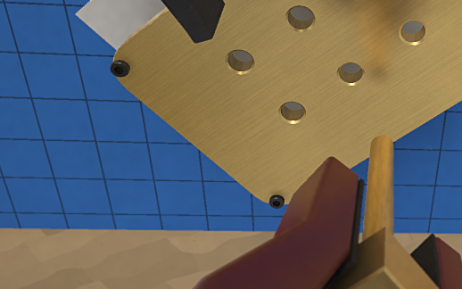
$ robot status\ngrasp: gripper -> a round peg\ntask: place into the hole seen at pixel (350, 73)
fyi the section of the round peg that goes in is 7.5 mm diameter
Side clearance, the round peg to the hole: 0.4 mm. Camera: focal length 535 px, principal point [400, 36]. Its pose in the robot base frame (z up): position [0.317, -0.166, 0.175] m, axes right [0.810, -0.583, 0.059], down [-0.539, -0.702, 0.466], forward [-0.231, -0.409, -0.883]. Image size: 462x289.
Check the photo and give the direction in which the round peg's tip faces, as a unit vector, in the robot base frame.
[-0.08, -0.19, -0.98]
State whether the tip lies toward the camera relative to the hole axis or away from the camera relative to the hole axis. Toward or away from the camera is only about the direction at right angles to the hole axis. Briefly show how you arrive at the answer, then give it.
Tip at [382, 144], hole at [350, 73]
Gap along the axis ≈ 21.3 mm
Pushed straight in, it lands at [380, 105]
Its miss has a component of 32.3 px away from the camera
Scale that way ≈ 2.4 px/mm
Offset = 32.3 / 2.4 = 13.5 mm
Answer: away
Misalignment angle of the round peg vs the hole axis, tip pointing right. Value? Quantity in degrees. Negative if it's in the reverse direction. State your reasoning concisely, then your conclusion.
Tip at [382, 144]
50 mm back along its center line: [377, 245]
If it were straight, that would be at [388, 279]
The difference has a component of 11.0 px left
At about 4.26 px/mm, that's 11.0 / 4.26 = 2.6 mm
Its back end leans asin(2.6 / 50) = 3° that way, so its tip points right
Answer: 3
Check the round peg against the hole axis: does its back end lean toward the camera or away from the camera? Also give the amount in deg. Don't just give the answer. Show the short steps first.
If it were straight, the round peg would be seen about 39° from end-on
It's seen about 27° from end-on
Its back end leans 39 - 27 = 12° toward the camera, so its tip points away from the camera
Answer: toward, 12 degrees
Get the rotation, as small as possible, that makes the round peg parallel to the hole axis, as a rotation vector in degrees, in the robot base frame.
[11, -5, 0]
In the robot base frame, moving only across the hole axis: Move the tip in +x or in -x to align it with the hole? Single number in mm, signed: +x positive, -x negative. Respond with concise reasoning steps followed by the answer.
Move right ≈ -10.3 mm, along [0.80, -0.61, 0.00]
Move away from the camera ≈ -13.5 mm, along [-0.61, -0.80, 0.00]
x: -10.3 × 0.8 + -13.5 × -0.61 = 0.0 mm
Answer: 0.0
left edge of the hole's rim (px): [338, 74]
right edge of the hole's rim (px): [362, 73]
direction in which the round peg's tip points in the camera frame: [-0.01, -0.28, 0.96]
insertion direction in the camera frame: [-0.06, -0.47, 0.88]
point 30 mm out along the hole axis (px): [348, 127]
